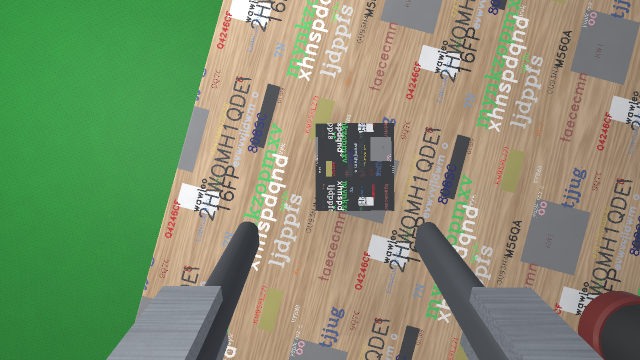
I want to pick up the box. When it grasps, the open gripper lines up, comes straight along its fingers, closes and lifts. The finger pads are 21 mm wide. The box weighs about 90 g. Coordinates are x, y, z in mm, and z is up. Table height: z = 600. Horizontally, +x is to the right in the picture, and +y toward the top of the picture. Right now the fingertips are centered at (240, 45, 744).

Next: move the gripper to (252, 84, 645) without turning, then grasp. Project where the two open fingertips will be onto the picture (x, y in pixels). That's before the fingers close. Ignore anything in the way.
(294, 176) and (393, 177)

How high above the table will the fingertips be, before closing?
45 mm

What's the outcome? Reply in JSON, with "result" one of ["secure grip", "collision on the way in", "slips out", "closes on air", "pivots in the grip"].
{"result": "secure grip"}
